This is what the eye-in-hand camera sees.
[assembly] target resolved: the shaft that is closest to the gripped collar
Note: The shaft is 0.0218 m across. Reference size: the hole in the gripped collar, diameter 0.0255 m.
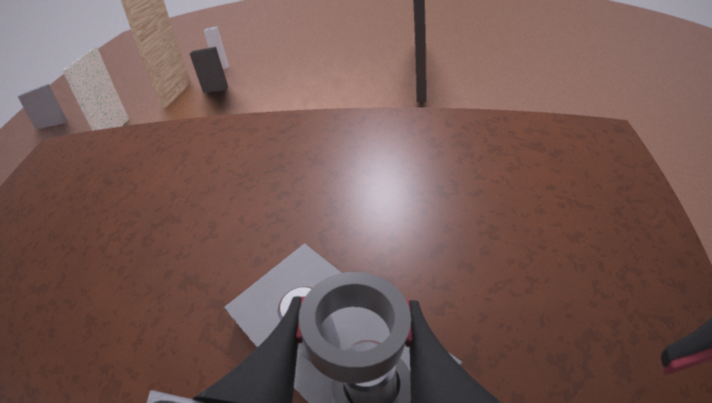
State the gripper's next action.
Tilt the gripped collar's top 8 deg to the left, pivoting on its leading end. Shift the gripped collar 1.9 mm to the right and 6.2 mm toward the viewer. Then guide it straight on.
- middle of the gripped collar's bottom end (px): (354, 337)
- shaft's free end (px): (366, 363)
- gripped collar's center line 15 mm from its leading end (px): (354, 315)
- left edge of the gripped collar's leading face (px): (303, 345)
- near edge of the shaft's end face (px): (372, 385)
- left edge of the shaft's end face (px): (343, 369)
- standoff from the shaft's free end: 13.3 mm
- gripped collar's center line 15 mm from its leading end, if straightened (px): (349, 318)
